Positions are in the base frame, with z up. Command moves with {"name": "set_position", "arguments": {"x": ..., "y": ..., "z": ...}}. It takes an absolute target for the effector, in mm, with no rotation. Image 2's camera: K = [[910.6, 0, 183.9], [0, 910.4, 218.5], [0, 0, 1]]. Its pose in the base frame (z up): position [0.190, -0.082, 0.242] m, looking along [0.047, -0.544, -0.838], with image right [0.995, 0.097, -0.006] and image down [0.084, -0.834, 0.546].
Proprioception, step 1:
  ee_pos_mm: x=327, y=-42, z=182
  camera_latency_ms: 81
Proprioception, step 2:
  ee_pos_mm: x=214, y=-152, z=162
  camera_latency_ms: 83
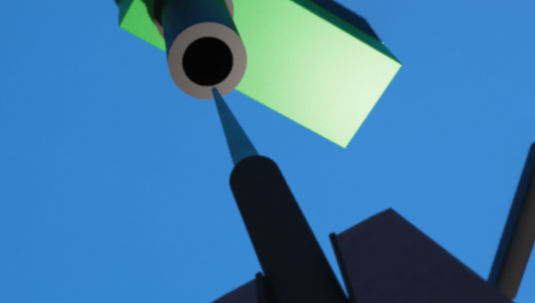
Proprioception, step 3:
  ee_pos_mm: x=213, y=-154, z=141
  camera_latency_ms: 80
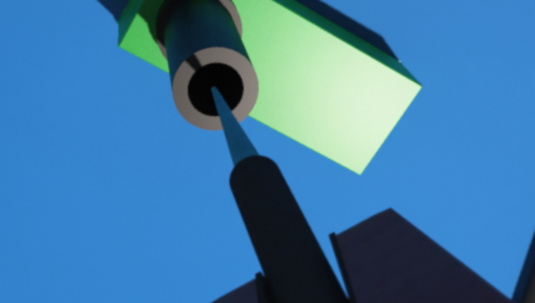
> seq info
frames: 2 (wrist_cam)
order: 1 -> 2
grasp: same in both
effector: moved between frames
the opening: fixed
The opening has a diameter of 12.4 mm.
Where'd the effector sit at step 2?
x=214, y=-152, z=162

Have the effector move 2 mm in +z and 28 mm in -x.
{"name": "set_position", "arguments": {"x": 185, "y": -154, "z": 143}}

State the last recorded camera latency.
80 ms
